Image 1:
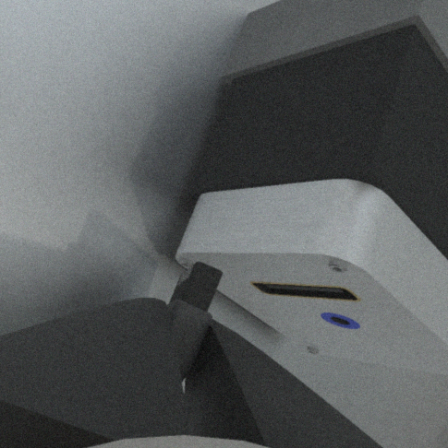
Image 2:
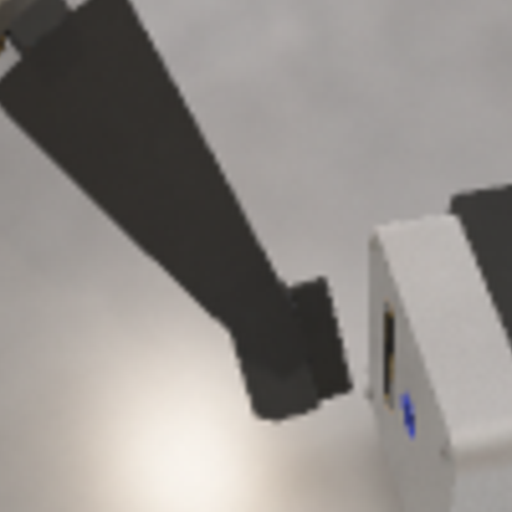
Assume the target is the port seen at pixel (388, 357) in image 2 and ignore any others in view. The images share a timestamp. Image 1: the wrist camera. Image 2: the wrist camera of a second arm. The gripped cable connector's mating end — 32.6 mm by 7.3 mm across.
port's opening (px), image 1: [301, 290]
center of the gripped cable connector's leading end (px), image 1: [200, 273]
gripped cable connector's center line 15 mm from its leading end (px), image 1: [179, 324]
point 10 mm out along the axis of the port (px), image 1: [291, 323]
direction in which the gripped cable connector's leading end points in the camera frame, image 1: [0.39, -0.89, 0.24]
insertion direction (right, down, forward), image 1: [0.36, -0.87, 0.34]
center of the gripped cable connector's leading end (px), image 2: [339, 334]
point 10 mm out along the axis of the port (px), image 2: [352, 364]
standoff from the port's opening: 7.9 mm
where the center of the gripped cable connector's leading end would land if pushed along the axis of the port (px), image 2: [365, 330]
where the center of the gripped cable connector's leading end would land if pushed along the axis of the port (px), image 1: [209, 248]
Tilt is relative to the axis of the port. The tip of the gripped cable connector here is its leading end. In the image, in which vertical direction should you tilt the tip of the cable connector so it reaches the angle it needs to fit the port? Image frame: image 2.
Down
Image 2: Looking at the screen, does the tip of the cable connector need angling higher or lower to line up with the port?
Lower
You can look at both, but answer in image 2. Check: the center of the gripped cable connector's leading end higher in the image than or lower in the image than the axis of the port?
higher
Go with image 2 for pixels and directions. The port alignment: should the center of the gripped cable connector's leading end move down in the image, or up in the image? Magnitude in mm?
down, 8.2 mm
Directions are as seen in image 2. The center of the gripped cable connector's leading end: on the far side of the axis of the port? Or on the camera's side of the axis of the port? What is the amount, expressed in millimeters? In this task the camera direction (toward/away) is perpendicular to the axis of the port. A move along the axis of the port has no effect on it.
far side, 27.9 mm
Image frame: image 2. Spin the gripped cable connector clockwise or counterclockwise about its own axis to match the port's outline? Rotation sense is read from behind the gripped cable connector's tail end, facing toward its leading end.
clockwise
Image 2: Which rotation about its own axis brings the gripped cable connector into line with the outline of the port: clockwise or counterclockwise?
clockwise
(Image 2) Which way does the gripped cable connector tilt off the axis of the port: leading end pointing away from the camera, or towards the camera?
towards
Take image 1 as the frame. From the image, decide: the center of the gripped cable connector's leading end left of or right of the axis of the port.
left
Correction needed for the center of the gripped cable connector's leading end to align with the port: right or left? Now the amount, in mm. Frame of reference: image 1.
right, 28.0 mm
